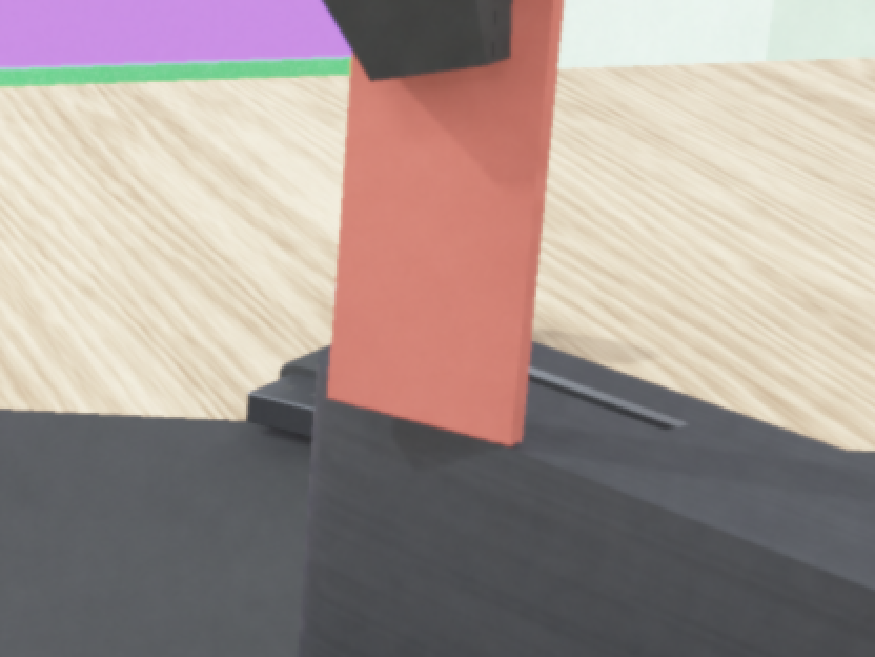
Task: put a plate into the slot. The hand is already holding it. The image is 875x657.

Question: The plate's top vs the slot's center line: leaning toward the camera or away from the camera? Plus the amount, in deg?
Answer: 0°

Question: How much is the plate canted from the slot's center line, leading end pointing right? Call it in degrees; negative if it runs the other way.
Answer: 0

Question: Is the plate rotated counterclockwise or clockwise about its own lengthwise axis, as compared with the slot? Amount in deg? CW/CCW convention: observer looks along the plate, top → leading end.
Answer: counterclockwise, 14°

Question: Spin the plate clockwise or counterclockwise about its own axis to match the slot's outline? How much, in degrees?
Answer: clockwise, 14°

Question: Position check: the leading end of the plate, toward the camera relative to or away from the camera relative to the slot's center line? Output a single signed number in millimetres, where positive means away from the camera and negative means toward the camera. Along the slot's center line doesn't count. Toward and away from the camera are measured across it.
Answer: -12
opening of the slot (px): (592, 396)
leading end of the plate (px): (422, 419)
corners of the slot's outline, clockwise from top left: (506, 370), (523, 366), (682, 423), (664, 427)
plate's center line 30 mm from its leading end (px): (448, 114)
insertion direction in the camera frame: [-0.01, 0.91, 0.41]
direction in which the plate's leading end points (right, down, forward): [-0.01, 0.91, 0.41]
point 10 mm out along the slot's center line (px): (602, 299)

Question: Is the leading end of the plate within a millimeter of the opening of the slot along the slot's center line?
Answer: yes
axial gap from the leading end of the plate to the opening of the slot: 0 mm
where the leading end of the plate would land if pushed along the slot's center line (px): (422, 421)
